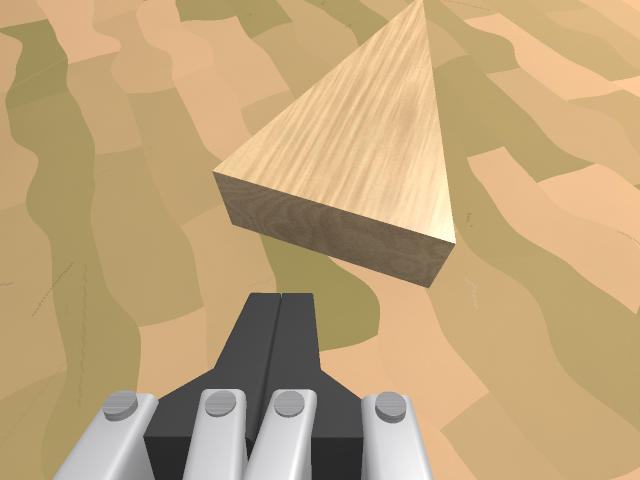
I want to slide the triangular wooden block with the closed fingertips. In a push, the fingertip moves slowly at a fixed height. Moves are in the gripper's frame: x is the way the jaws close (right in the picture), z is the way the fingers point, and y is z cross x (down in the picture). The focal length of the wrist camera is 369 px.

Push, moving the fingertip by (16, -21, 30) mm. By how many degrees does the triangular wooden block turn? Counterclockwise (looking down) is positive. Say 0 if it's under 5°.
0

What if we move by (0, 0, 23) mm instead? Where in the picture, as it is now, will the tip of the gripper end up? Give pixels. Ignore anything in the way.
(290, 279)
